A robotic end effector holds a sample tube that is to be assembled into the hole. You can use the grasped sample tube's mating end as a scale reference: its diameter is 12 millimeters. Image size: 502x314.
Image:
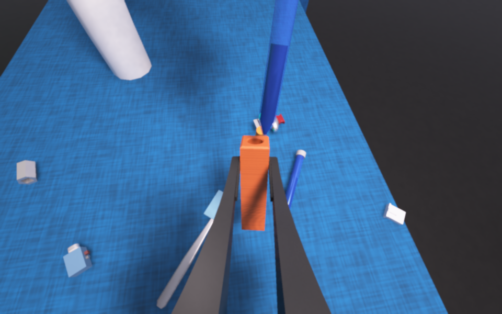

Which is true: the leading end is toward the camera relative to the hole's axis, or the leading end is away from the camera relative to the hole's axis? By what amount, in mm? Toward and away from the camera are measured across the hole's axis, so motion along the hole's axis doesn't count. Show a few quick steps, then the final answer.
Leading end at (264, 135), hole at (255, 140)
Gap along the axis ≈ 9.1 mm
Pushed straight in, it lands at (263, 145)
Its miss has a component of 5.2 px toward the camera
Scale that way ≈ 0.55 px/mm
Offset = 5.2 / 0.55 = 9.5 mm
Answer: toward, 9.5 mm

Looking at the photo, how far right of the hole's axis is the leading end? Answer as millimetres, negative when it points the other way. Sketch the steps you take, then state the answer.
Leading end at (264, 135), hole at (255, 140)
Gap along the axis ≈ 9.1 mm
Pushed straight in, it lands at (263, 145)
Its miss has a component of 8.9 px right
Scale that way ≈ 1.27 px/mm
Offset = 8.9 / 1.27 = 7.0 mm
Answer: 7.0

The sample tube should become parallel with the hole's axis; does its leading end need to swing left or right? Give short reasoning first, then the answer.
Leading end at (264, 135)
50 mm back along its center line: (276, 60)
If it were straight, that would be at (267, 60)
The difference has a component of 8.7 px right
At about 1.63 px/mm, that's 8.7 / 1.63 = 5.3 mm
Its tail end leans asin(5.3 / 50) = 6° that way, so its leading end points left
Answer: right
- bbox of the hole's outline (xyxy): [247, 137, 262, 143]
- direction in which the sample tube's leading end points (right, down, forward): [-0.11, 0.84, 0.53]
